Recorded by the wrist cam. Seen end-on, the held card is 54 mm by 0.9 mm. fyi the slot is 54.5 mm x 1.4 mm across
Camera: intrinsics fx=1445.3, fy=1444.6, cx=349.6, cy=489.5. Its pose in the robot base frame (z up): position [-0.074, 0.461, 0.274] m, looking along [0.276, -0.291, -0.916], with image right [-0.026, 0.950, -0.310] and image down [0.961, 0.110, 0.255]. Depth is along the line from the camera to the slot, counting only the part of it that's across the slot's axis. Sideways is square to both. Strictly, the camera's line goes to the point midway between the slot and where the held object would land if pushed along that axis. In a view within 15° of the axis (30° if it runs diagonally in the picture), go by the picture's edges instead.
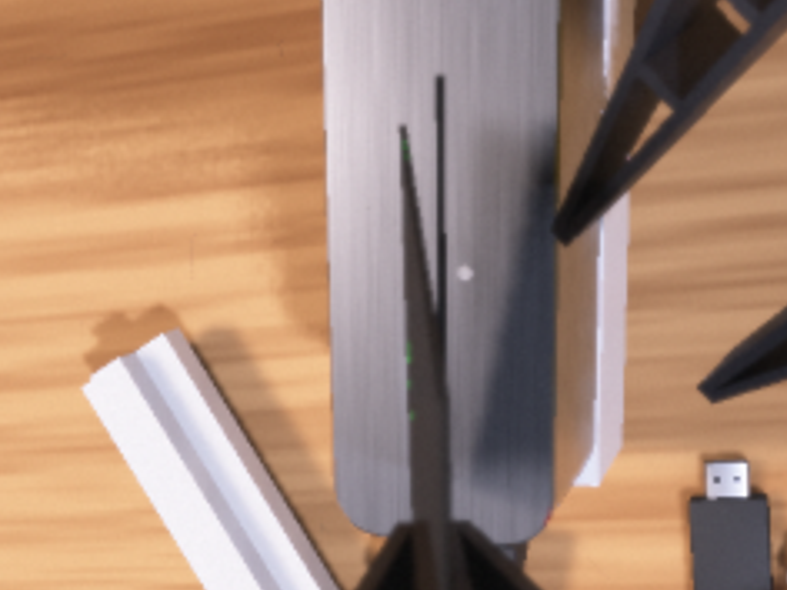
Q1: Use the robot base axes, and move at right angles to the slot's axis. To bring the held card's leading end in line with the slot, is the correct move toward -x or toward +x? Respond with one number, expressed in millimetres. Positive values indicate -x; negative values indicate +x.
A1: 5

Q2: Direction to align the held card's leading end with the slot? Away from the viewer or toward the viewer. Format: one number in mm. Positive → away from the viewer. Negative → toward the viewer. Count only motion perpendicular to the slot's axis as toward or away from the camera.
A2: -3

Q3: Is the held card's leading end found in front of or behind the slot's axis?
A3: Behind

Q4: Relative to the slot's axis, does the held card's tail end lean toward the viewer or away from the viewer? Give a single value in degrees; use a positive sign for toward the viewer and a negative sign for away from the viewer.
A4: 10

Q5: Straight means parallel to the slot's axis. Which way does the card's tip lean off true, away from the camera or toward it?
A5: Away

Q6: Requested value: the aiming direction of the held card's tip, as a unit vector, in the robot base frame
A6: [-0.20, -0.31, -0.93]

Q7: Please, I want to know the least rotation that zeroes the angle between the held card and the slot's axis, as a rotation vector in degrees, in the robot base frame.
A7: [18, -12, 0]

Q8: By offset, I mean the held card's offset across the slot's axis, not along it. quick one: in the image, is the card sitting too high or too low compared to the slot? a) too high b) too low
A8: b

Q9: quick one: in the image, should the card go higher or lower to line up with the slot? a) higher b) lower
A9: a

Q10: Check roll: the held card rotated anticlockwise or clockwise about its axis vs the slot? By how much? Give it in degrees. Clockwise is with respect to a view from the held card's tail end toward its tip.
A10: Clockwise, 1°
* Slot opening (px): (441, 272)
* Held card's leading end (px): (408, 322)
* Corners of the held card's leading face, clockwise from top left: (399, 135), (406, 134), (416, 489), (409, 489)
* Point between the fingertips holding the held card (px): (434, 567)
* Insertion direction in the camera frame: [0.31, -0.25, 0.92]
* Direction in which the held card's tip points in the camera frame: [0.00, -0.47, 0.89]
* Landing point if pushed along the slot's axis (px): (435, 308)
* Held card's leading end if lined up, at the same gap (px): (414, 284)
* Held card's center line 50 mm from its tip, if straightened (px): (277, 394)
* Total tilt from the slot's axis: 22°
